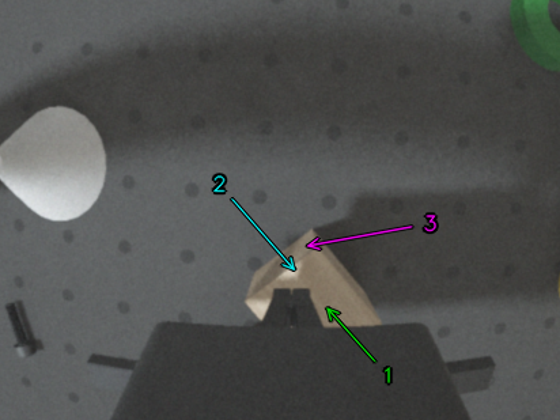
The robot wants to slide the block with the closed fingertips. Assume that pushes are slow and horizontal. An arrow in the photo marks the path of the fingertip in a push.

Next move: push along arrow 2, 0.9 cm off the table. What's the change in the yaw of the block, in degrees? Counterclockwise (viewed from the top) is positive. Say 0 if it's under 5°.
0
